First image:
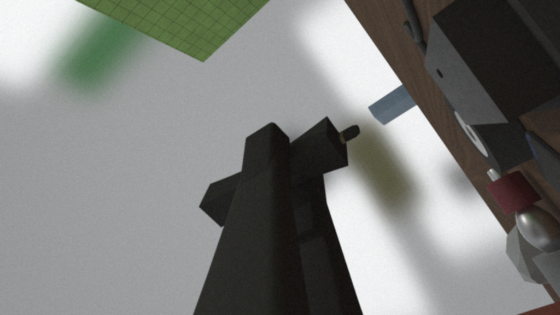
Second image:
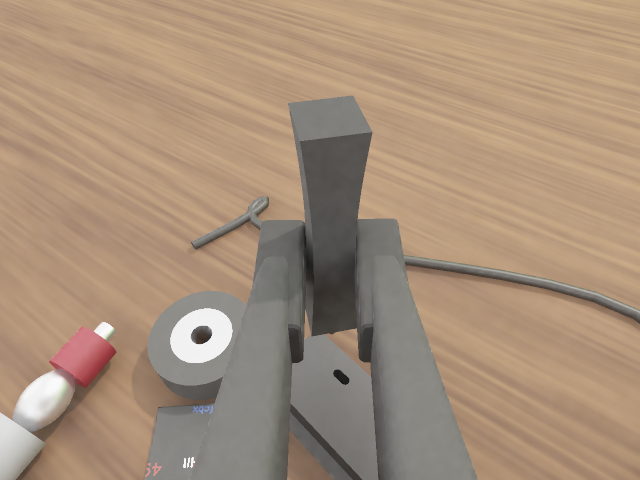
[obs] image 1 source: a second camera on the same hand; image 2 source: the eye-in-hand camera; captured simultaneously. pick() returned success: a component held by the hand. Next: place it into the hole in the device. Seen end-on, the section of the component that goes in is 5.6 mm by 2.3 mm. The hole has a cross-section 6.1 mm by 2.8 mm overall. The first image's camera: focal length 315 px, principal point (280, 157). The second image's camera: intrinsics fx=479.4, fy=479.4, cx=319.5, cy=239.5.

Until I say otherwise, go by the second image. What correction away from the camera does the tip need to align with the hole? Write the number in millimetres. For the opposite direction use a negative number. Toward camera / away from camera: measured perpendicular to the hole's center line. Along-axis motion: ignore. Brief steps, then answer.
The second image: tip at (330, 328), hole at (341, 376)
The first image: tip at (358, 128), hole at (439, 73)
Let g be the gap along the axis, d the offset away from the second image's camera, and s the offset to the right in the second image
s ≈ -2.1 mm
In the second image it looks 12.8 mm out along the axis: 0.43 g + 0.9 d + 0.01 s = 12.8
In the first image it looks 26.7 mm out along the axis: 0.99 g + 0.11 d - 0.08 s = 26.7
Solving: g = 26.6 mm, d = 1.5 mm
Answer: -1.5
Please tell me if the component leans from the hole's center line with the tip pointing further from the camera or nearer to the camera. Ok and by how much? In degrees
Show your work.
If it were straight, the component would be seen about 31° from end-on
It's seen about 36° from end-on
Its back end leans 36 - 31 = 5° further from the camera, so its tip points nearer to the camera
Answer: 5° nearer
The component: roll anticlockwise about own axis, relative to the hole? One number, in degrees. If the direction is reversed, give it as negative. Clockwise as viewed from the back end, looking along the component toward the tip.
-32
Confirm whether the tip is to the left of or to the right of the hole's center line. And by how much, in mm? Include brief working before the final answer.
Tip at (330, 328), hole at (341, 376)
Gap along the axis ≈ 26.6 mm
Pushed straight in, it lands at (334, 372)
Its miss has a component of 6.8 px to the left
Scale that way ≈ 3.2 px/mm
Offset = 6.8 / 3.2 = 2.1 mm
Answer: 2.1 mm left
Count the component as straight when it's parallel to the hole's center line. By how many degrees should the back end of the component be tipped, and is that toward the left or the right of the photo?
2°, toward the left.
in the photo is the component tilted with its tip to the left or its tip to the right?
left
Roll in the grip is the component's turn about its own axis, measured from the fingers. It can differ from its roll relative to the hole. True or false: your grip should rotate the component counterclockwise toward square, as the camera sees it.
False
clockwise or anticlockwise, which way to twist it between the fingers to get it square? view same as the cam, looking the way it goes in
clockwise
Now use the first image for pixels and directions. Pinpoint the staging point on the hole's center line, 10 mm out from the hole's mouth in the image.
(406, 95)
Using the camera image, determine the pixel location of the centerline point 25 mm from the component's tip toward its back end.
(293, 163)
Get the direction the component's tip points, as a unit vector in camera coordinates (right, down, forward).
[0.79, -0.44, -0.42]
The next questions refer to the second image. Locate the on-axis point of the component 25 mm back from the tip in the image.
(330, 264)
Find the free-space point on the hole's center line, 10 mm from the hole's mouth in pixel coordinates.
(340, 361)
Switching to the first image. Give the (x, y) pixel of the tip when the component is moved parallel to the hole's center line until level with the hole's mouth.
(440, 76)
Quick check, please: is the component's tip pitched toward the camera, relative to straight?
Yes
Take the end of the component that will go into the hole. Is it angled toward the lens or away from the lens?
Toward the lens
